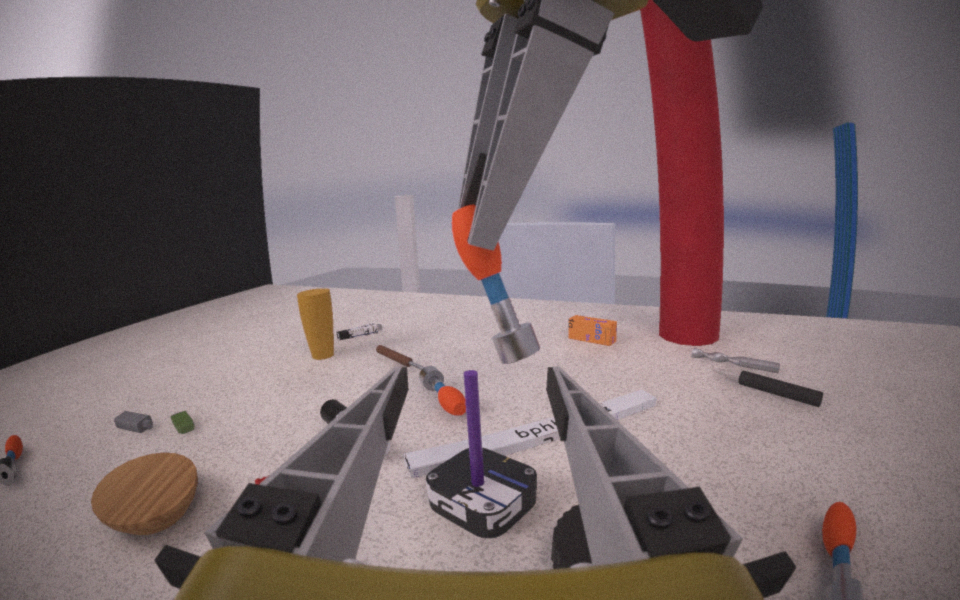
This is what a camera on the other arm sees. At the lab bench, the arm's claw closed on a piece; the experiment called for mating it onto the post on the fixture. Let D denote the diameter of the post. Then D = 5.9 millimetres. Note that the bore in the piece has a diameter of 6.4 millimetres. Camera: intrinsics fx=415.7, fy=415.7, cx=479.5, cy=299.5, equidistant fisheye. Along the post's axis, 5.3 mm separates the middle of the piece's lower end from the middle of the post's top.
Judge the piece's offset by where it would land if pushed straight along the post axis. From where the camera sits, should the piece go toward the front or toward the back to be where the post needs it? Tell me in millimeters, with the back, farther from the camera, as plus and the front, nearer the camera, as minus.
-3 mm

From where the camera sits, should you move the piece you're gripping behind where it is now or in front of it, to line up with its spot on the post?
In front

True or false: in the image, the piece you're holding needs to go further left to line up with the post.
True

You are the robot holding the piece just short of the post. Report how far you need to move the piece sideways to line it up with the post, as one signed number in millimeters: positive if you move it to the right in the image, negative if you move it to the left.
-21 mm
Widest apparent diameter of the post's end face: 14 px
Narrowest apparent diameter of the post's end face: 6 px
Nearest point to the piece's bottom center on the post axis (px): (469, 360)
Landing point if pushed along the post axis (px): (521, 367)

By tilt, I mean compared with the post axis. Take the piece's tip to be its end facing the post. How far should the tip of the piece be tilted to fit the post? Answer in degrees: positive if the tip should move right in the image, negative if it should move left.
-19°

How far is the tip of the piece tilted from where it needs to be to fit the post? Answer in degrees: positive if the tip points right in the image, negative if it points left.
+19°
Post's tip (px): (470, 372)

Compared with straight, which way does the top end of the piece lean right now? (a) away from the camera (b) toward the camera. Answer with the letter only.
a
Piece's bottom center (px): (521, 355)
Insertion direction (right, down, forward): [0.05, 0.97, 0.24]
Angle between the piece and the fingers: 41°
